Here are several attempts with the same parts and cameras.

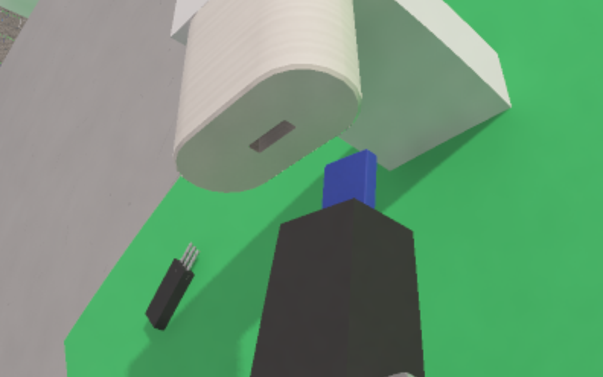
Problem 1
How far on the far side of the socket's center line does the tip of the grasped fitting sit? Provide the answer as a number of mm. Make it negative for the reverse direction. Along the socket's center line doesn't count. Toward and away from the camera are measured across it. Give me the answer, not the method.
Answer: -4.7

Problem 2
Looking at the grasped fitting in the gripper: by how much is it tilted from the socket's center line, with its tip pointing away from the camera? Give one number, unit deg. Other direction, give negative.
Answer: -9.5

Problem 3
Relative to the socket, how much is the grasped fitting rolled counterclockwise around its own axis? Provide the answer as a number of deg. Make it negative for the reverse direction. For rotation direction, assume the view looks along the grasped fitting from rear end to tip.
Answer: -1.0

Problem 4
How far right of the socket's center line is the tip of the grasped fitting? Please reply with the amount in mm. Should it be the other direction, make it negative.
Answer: 12.7
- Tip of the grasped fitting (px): (350, 160)

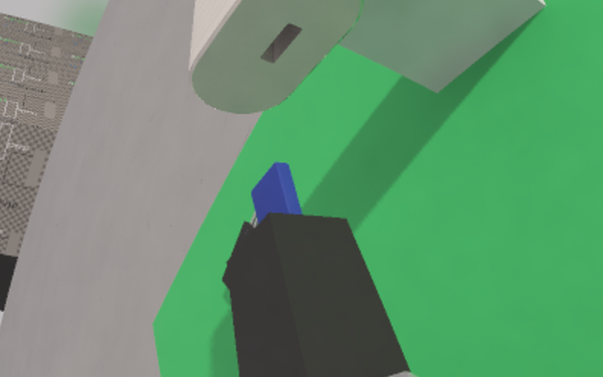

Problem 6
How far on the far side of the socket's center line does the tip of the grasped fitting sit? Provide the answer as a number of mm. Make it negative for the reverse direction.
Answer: 10.1

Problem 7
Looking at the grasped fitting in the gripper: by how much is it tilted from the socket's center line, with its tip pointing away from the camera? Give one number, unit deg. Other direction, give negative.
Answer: -5.8

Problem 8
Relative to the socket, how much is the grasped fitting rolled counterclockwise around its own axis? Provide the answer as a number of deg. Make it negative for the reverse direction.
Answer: 3.0

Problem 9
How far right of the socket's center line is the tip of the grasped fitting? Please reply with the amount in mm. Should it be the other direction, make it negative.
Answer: -2.5
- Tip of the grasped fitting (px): (268, 177)

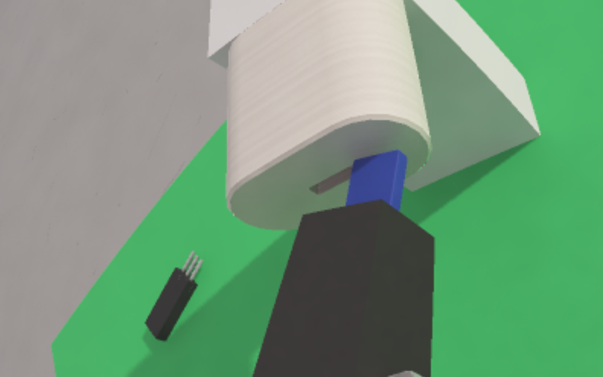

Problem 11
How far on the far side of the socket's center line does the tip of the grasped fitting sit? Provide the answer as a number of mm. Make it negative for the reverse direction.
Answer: -6.9

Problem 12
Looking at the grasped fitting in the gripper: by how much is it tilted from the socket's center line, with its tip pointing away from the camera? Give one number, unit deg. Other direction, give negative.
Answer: -7.4

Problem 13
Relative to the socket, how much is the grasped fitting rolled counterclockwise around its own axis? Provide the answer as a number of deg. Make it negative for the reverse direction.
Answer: 0.0

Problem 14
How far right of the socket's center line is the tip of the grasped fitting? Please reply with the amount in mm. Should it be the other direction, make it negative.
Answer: 7.6
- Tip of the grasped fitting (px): (380, 158)

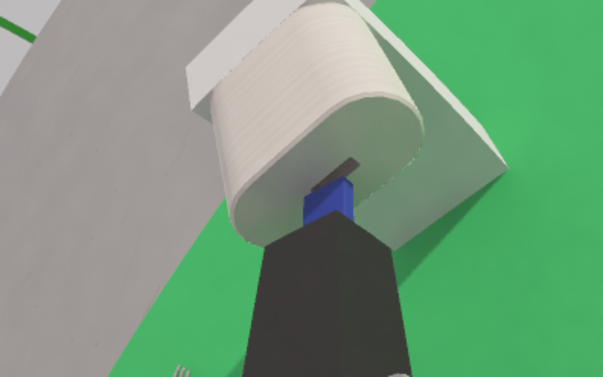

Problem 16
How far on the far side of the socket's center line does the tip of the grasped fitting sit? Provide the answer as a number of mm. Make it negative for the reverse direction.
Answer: 0.9

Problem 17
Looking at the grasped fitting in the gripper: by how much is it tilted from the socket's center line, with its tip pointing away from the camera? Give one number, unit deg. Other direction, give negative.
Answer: -8.4

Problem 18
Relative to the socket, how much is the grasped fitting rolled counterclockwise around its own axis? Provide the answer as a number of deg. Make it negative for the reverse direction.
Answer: 0.0

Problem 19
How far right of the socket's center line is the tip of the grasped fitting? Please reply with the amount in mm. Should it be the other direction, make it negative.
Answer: -1.9
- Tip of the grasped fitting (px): (327, 189)

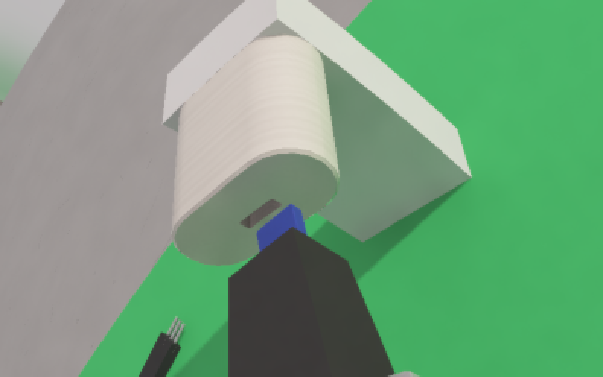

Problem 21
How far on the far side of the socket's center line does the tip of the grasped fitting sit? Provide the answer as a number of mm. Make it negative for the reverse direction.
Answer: -7.1

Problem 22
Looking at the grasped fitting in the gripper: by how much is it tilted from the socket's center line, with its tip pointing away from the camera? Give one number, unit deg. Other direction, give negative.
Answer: 5.0

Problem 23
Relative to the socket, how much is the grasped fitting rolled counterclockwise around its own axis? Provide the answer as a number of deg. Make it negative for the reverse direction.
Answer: -2.2

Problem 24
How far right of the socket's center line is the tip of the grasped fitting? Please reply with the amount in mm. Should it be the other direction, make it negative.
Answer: 3.2
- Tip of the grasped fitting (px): (278, 220)
